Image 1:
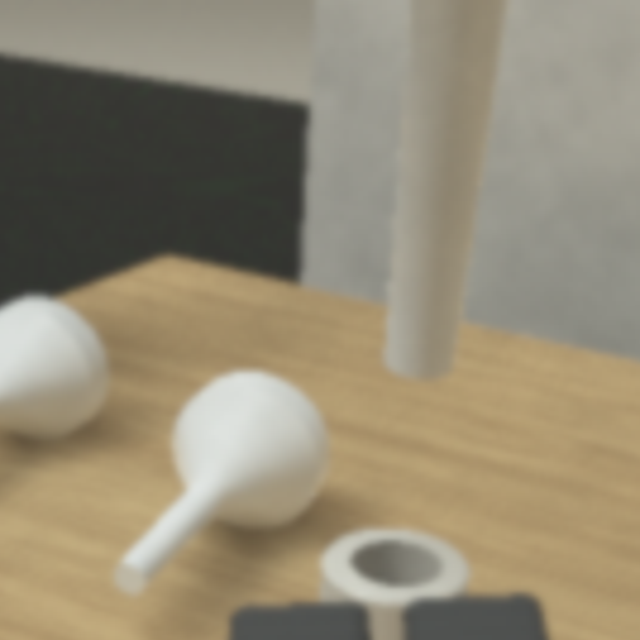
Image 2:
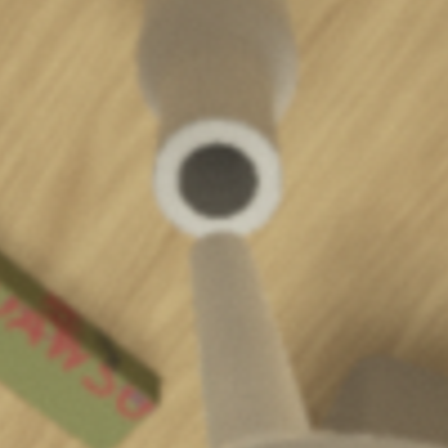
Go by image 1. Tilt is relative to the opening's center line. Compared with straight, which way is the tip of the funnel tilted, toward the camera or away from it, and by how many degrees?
Away from the camera, 5°
